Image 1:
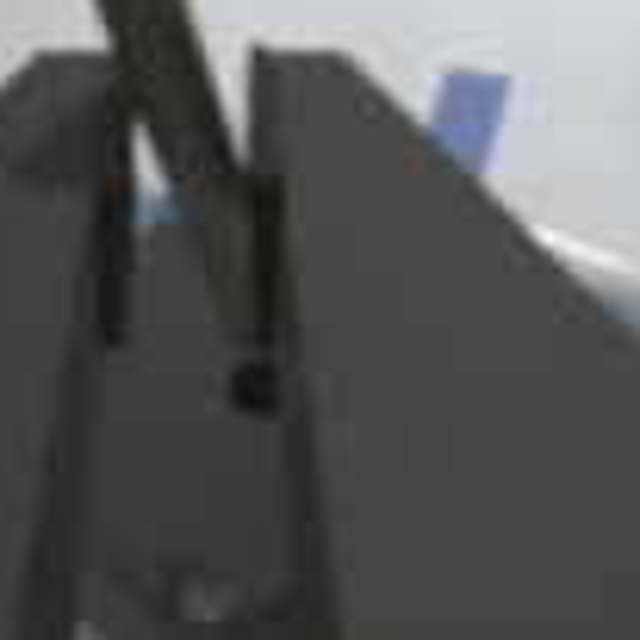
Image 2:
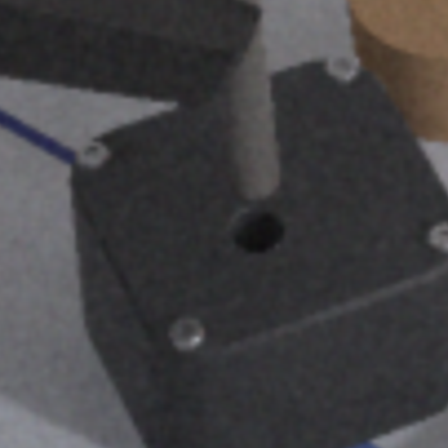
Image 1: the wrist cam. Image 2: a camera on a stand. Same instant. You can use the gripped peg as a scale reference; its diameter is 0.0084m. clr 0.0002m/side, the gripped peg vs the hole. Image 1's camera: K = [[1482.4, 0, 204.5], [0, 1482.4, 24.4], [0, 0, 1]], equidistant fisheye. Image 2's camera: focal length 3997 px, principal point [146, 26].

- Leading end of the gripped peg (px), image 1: [257, 329]
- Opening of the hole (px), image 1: [262, 387]
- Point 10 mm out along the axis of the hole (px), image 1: [259, 341]
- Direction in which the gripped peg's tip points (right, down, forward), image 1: [0.21, 0.66, 0.72]
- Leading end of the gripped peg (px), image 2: [253, 181]
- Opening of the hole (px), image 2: [256, 229]
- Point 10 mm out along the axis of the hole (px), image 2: [254, 190]
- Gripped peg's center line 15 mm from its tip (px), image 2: [245, 110]
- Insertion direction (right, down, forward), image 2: [0.05, 0.66, 0.75]
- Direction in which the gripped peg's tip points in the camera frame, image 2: [0.10, 0.77, 0.63]
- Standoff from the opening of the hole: 12.5 mm
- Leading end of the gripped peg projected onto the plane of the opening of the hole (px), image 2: [256, 229]
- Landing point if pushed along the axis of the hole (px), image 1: [262, 388]
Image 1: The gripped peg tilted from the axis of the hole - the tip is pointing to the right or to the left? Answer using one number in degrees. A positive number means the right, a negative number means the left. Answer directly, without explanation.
7.9
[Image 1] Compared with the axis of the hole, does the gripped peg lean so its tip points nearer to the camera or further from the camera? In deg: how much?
5.6° further
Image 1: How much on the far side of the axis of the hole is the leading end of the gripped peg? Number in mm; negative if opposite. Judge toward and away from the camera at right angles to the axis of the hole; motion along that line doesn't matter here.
-0.1
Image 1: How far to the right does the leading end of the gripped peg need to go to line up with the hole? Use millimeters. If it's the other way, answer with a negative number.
0.0
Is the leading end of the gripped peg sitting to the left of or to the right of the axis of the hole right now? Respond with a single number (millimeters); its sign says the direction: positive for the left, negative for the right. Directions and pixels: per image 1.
0.0
